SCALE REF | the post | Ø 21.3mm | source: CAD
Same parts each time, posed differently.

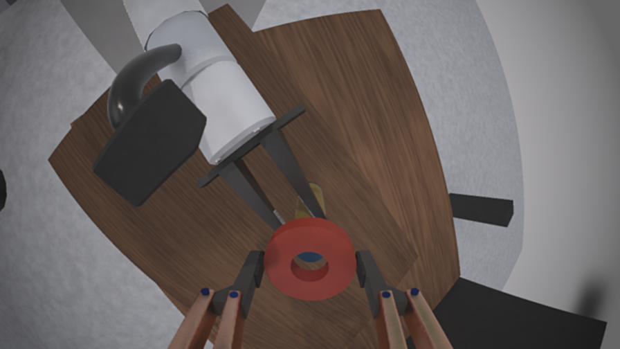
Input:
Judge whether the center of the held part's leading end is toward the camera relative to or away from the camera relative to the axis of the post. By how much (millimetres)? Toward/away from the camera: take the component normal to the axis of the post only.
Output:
toward, 1 mm

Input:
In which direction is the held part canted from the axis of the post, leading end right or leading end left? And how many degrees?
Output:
right, 3°

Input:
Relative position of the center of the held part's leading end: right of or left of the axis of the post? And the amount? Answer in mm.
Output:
0 mm

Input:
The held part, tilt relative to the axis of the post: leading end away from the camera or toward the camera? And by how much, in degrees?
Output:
0°
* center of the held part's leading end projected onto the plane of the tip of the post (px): (310,249)
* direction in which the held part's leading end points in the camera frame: [0.05, -0.24, 0.97]

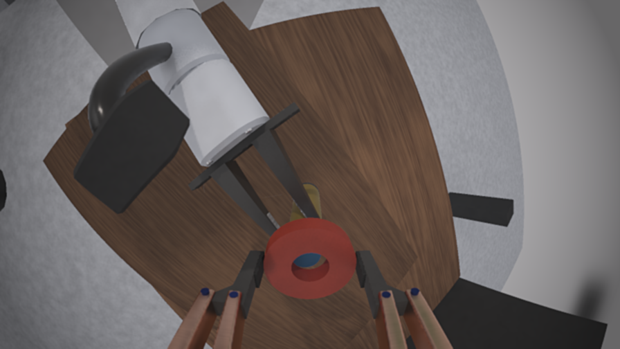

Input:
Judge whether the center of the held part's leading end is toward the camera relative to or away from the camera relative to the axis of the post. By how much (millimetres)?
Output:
toward, 1 mm

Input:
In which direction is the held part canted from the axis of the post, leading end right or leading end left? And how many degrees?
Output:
left, 4°

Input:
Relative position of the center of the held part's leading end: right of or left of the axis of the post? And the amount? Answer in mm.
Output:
right, 3 mm

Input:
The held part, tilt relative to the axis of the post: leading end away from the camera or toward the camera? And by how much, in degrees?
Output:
toward, 3°
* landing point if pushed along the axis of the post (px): (309,253)
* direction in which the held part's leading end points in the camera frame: [-0.06, -0.30, 0.95]

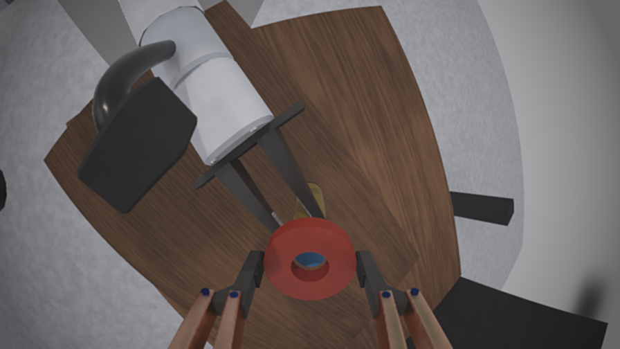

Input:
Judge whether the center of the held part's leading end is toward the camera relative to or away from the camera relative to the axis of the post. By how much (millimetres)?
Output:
0 mm

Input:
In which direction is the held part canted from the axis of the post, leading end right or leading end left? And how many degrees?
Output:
0°

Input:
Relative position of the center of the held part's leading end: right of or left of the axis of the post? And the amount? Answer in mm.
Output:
0 mm

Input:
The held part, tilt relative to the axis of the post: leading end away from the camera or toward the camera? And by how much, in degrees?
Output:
0°
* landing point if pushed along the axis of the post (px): (310,254)
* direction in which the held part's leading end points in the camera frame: [0.00, -0.25, 0.97]

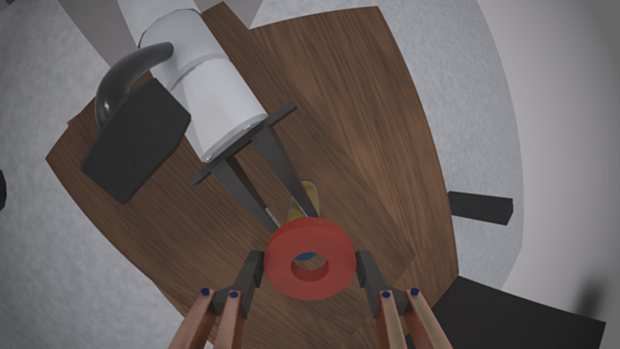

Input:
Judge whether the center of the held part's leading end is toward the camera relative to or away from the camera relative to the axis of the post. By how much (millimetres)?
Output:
away, 1 mm

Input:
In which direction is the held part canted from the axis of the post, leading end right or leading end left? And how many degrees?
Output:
0°

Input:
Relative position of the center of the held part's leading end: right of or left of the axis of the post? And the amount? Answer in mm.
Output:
right, 5 mm

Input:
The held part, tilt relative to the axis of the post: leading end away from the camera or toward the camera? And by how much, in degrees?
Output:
0°
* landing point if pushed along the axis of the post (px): (310,249)
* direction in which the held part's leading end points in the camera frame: [0.00, -0.25, 0.97]

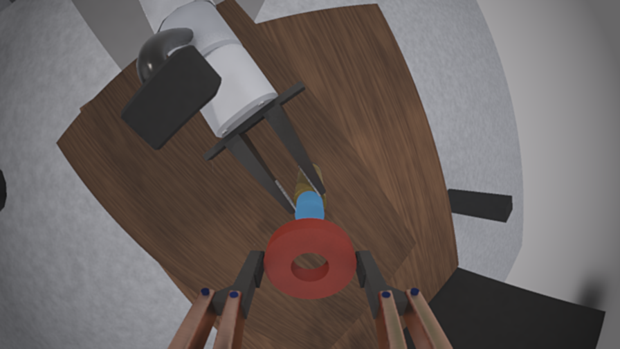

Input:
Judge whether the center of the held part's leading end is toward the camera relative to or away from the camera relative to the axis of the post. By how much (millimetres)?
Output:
away, 17 mm

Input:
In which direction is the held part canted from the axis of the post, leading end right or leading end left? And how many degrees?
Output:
0°

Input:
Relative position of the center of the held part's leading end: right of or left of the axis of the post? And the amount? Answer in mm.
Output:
0 mm

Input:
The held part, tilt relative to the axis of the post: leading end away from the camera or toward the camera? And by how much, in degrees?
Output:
toward, 3°
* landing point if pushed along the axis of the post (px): (310,235)
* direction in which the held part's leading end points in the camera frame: [0.00, -0.30, 0.95]

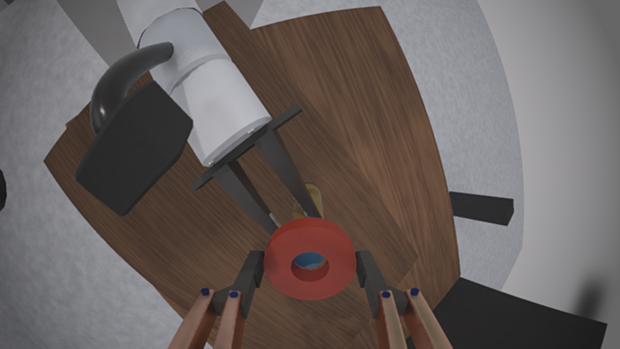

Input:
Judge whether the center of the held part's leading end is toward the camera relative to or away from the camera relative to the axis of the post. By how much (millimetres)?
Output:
toward, 1 mm

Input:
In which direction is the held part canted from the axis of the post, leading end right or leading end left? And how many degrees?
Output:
0°

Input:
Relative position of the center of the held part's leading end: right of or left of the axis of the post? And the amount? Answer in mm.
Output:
right, 2 mm

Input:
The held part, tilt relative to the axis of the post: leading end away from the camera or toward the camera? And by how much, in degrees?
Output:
0°
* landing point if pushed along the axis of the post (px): (310,253)
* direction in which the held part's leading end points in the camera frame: [0.00, -0.25, 0.97]

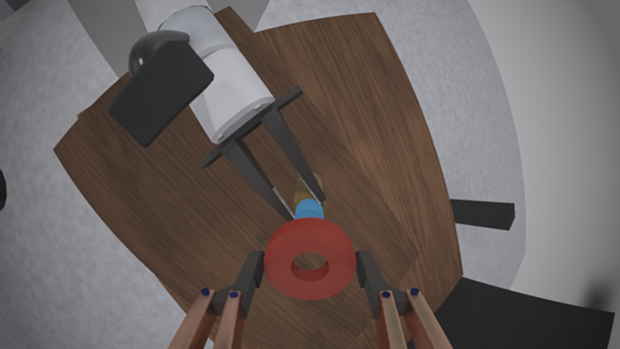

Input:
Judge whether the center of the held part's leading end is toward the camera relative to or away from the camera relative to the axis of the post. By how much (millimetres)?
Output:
away, 16 mm

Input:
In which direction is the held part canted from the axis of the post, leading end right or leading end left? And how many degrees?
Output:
0°

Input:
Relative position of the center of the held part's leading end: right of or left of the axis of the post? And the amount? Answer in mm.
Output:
right, 1 mm

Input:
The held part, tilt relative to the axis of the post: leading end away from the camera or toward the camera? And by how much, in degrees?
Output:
toward, 3°
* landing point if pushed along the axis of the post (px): (310,244)
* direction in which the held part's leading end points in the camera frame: [0.00, -0.25, 0.97]

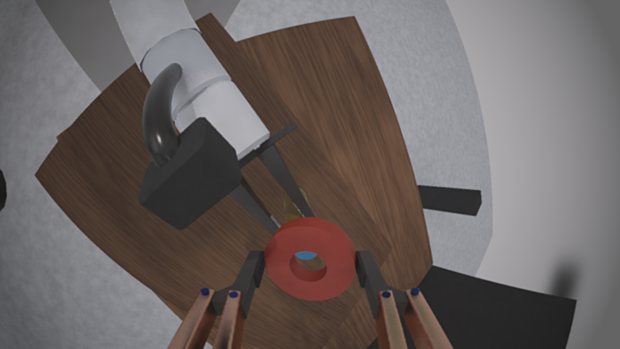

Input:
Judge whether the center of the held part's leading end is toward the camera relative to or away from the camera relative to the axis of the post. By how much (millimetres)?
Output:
toward, 14 mm

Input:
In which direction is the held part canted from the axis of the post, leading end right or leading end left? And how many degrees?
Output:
right, 19°

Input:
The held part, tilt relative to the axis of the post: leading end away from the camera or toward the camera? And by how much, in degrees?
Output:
away, 5°
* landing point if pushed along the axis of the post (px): (305,233)
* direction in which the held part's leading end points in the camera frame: [0.20, -0.24, 0.95]
